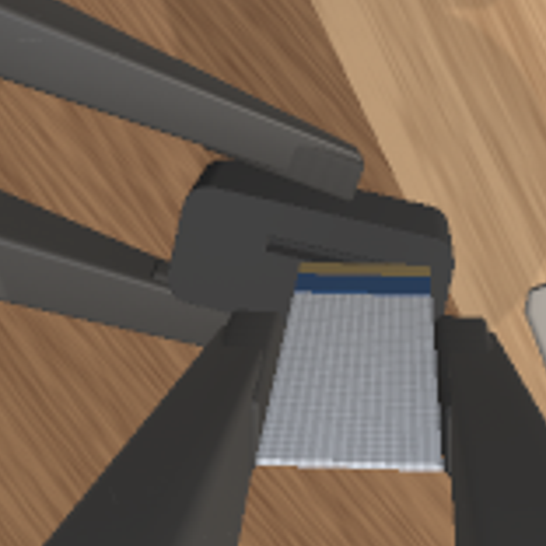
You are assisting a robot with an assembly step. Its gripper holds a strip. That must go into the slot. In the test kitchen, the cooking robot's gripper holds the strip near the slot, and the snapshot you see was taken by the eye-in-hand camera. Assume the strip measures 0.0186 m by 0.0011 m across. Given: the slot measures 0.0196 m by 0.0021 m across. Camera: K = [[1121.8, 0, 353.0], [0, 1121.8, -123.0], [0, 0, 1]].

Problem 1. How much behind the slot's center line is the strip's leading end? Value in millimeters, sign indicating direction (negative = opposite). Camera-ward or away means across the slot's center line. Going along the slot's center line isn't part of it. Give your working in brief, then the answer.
Leading end at (364, 267), slot at (332, 259)
Gap along the axis ≈ 0.6 mm
Pushed straight in, it lands at (364, 266)
Its miss has a component of 2.8 px away from the viewer
Scale that way ≈ 6.88 px/mm
Offset = 2.8 / 6.88 = 0.4 mm
Answer: 0.4

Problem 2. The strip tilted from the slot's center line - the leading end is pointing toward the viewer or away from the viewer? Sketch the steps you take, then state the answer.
If it were straight, the strip would be seen about 19° from end-on
It's seen about 22° from end-on
Its tail end leans 22 - 19 = 3° away from the viewer, so its leading end points toward the viewer
Answer: toward

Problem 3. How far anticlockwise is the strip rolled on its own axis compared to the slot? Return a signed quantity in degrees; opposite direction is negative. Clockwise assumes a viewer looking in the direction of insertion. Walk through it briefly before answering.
Across its leading end, its midline runs from (300, 266) to (429, 269)
Matched to the slot, that would run from (302, 253) to (427, 282)
So it's rolled about 12° anticlockwise
Answer: 12
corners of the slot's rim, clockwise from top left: (268, 237), (400, 267), (397, 282), (265, 251)
